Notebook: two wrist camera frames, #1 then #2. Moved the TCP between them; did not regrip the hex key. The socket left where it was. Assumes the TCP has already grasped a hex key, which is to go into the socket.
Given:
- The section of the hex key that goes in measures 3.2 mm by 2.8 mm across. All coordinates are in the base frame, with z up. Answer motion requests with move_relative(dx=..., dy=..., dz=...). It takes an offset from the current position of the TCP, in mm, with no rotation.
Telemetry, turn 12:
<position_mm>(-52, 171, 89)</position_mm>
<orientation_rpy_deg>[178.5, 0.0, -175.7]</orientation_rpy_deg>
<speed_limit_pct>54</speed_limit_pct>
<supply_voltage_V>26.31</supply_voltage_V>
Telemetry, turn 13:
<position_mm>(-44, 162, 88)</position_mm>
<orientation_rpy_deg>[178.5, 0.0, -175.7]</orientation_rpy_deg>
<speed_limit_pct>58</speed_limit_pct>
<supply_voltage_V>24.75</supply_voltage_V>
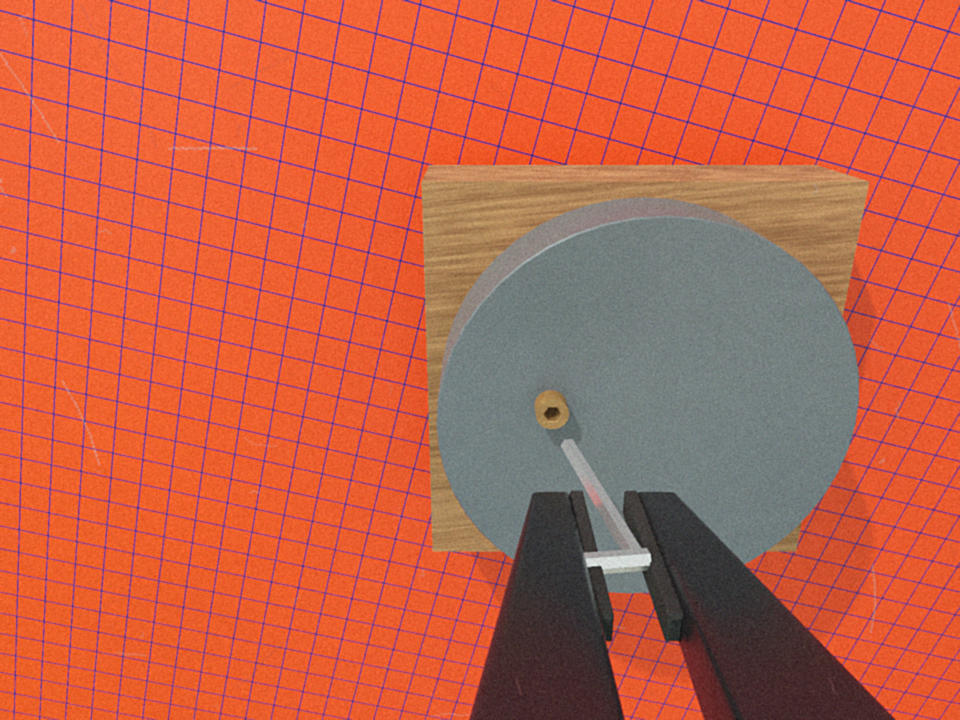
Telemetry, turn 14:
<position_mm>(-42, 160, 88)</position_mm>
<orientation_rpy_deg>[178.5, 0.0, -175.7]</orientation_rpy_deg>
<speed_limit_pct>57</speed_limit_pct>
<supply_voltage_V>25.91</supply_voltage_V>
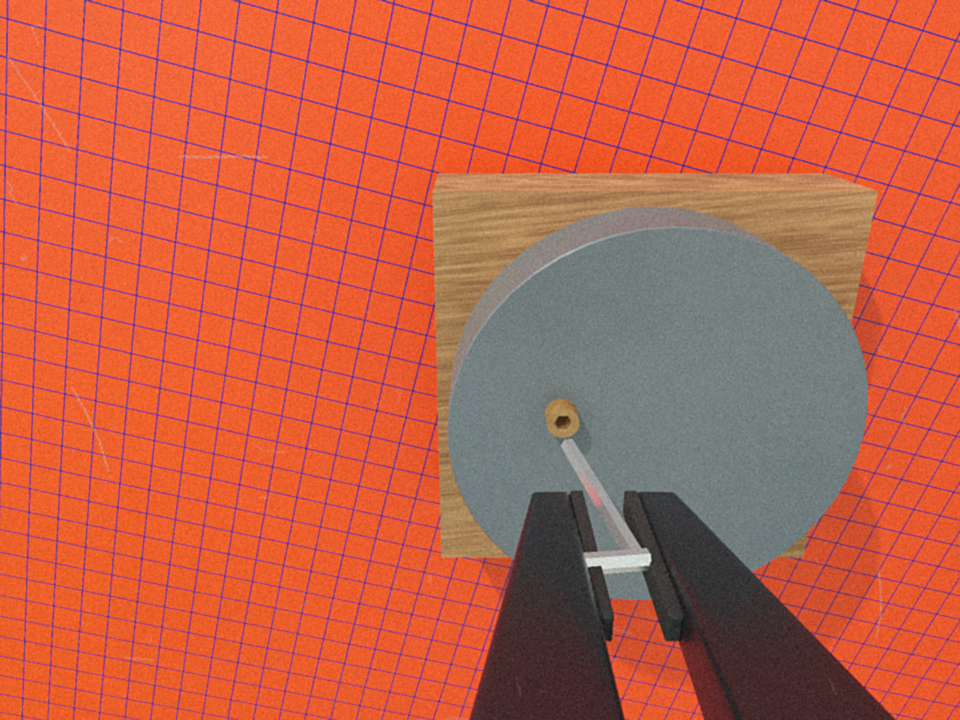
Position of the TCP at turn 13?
(-44, 162, 88)

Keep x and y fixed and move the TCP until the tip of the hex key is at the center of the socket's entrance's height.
move_relative(dx=0, dy=0, dz=-10)

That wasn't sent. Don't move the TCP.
move_relative(dx=0, dy=0, dz=0)

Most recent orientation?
[178.5, 0.0, -175.7]
